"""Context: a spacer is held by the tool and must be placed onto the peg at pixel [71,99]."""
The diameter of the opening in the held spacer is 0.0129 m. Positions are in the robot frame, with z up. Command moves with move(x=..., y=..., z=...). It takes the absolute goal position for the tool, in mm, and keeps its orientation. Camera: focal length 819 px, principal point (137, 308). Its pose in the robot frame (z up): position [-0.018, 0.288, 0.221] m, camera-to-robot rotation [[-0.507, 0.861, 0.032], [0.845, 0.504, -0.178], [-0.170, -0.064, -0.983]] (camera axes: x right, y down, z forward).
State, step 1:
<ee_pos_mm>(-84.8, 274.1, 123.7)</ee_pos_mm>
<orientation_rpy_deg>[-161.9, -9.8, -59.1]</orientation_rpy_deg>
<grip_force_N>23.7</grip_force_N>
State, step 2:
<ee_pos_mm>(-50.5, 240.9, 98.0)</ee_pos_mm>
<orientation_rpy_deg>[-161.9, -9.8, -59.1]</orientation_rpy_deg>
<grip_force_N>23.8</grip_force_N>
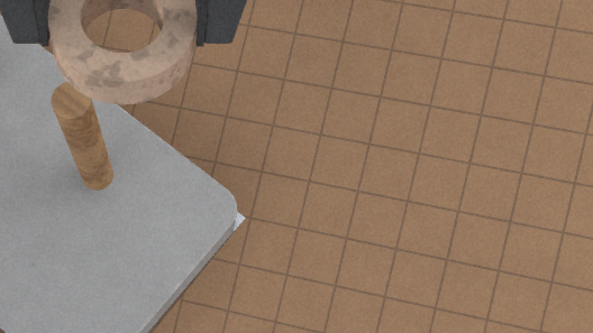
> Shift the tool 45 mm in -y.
move(x=-50.5, y=195.9, z=98.0)
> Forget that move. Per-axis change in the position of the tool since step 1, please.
(34.3, -33.2, -25.7)
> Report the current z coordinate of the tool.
98.0 mm
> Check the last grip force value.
23.8 N
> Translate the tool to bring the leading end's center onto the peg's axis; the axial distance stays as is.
move(x=-49.1, y=225.3, z=98.6)
